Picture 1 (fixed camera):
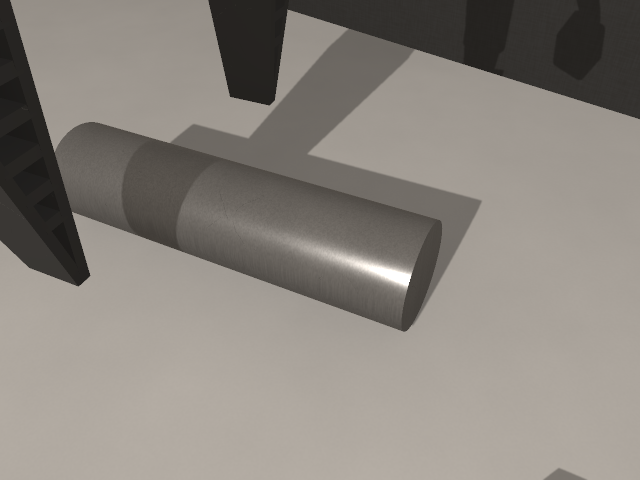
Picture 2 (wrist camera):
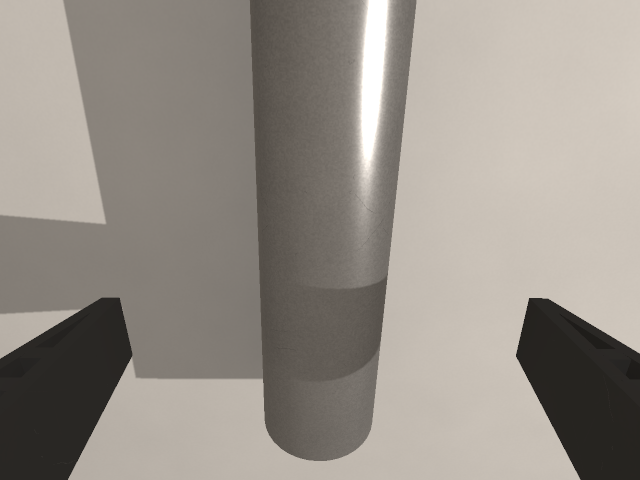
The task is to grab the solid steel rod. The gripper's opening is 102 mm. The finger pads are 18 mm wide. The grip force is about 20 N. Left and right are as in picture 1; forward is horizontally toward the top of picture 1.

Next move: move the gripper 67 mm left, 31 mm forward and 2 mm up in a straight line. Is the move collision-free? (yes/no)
yes
